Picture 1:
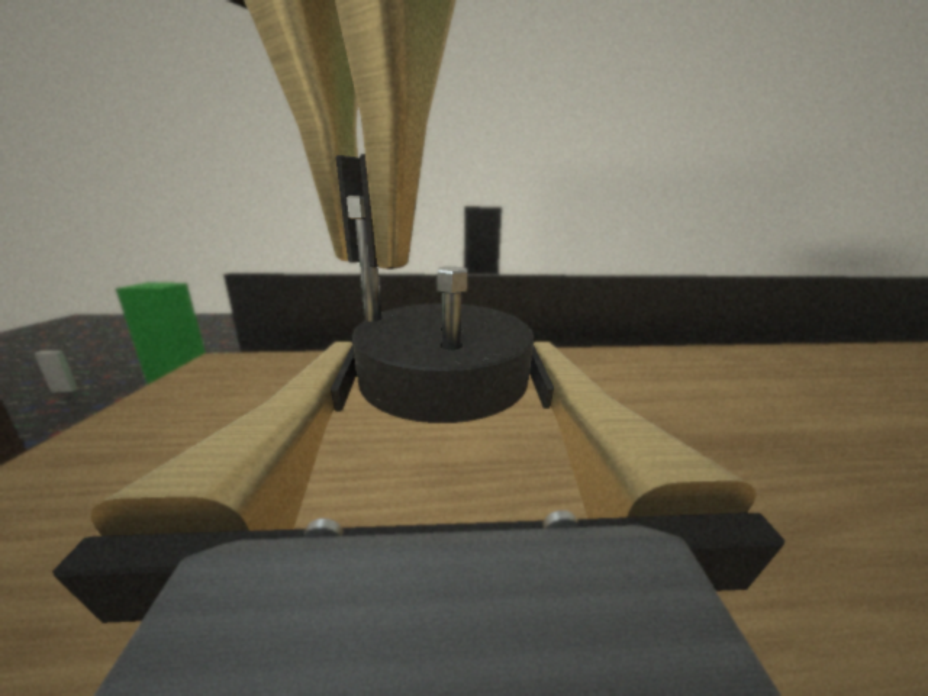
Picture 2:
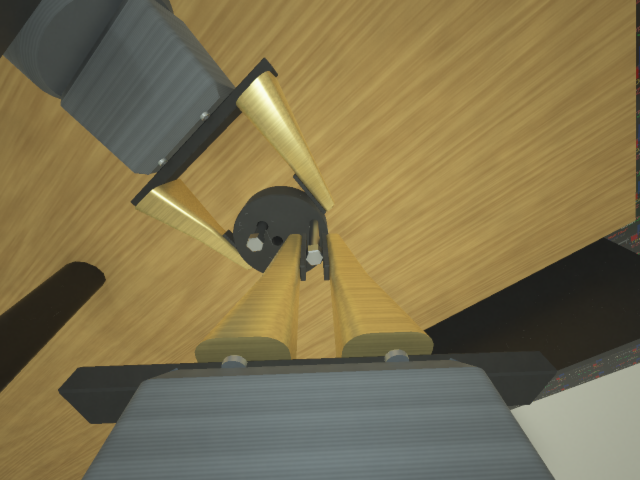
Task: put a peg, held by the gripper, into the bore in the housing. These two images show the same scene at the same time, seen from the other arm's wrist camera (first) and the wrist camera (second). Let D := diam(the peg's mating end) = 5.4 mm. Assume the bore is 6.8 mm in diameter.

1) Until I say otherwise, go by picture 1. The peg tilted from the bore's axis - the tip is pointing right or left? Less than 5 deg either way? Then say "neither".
neither
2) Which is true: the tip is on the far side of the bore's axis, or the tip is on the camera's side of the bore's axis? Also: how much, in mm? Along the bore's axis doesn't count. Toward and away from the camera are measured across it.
Far side, 7 mm
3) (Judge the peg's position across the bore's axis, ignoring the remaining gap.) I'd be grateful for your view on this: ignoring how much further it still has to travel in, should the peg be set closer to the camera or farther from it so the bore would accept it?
closer
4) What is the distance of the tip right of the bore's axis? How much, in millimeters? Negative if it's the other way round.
-25
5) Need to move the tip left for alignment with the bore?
No
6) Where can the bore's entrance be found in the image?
(451, 329)
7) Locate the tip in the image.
(373, 318)
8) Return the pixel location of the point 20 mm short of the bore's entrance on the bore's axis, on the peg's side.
(451, 267)
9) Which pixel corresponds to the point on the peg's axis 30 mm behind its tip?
(364, 222)
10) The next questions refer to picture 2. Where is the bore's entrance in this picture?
(277, 241)
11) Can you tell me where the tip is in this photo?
(313, 223)
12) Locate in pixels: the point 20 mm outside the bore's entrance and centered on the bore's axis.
(272, 259)
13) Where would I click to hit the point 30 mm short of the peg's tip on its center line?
(314, 250)
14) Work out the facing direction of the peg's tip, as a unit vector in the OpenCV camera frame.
[-0.04, -0.50, 0.86]
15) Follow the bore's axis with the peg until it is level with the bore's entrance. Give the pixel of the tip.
(313, 221)
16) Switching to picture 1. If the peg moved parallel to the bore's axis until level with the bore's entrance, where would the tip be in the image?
(374, 324)
